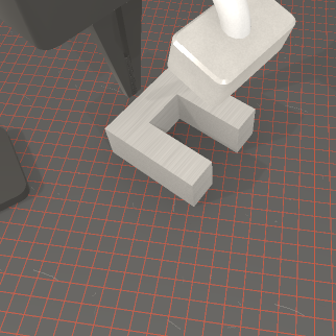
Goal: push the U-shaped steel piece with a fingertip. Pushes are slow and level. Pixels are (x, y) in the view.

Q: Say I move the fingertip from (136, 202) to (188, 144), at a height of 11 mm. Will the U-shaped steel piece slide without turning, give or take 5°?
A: No
